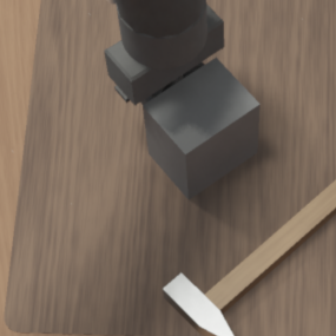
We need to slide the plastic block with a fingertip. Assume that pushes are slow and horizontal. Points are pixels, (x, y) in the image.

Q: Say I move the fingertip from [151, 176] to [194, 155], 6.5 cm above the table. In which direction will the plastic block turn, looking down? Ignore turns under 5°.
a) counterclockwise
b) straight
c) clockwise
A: a

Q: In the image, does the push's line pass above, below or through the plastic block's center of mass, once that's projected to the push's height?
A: Below it

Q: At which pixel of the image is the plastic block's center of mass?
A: [202, 129]

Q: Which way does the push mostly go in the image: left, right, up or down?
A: right
